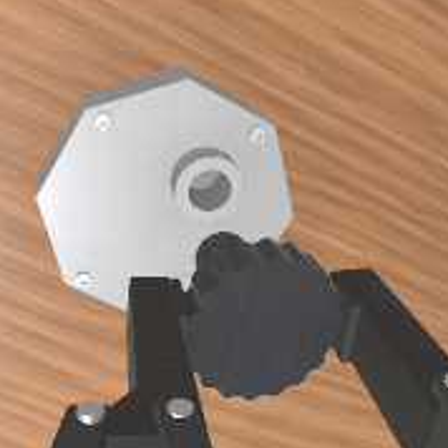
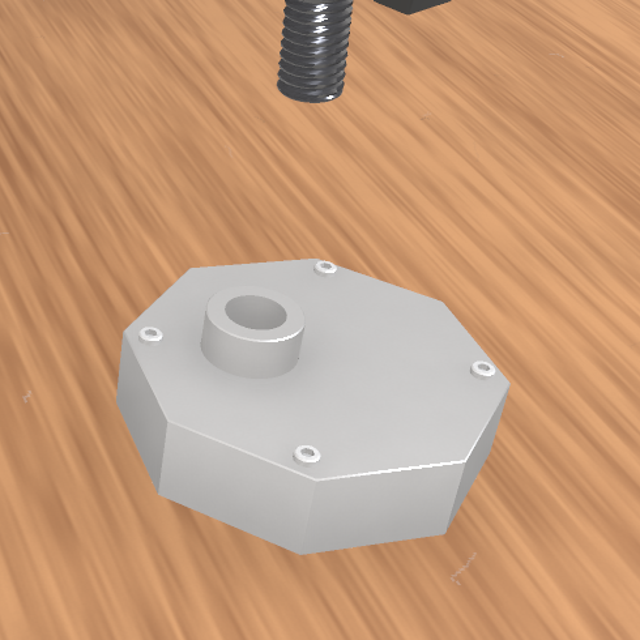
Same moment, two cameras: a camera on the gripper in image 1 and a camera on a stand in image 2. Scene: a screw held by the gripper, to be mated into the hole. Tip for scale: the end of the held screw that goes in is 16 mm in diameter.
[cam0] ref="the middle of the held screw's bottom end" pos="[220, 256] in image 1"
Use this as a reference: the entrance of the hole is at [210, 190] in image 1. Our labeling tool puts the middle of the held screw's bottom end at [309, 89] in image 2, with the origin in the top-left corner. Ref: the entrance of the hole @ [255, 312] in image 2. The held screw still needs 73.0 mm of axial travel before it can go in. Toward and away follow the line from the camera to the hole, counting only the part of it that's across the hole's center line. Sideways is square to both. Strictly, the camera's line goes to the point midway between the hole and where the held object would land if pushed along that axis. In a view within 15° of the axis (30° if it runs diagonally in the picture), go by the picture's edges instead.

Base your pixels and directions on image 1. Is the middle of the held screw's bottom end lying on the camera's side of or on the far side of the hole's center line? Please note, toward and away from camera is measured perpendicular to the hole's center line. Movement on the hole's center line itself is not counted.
camera's side
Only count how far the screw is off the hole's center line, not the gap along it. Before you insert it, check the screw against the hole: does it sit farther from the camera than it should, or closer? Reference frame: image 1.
Closer
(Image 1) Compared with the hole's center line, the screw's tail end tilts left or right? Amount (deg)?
right, 4 deg
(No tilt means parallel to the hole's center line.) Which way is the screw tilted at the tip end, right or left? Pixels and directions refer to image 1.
Left
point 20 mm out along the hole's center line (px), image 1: [220, 211]
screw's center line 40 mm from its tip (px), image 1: [261, 325]
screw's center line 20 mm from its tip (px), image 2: [318, 8]
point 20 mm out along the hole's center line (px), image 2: [266, 249]
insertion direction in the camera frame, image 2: [-0.09, 0.82, 0.57]
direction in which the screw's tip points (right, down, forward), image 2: [-0.03, 0.82, 0.58]
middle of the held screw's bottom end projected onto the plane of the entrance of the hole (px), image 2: [265, 344]
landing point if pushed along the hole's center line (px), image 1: [181, 167]
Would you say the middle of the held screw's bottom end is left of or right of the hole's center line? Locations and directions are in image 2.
right
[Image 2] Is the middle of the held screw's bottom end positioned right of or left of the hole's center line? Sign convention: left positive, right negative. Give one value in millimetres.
-4
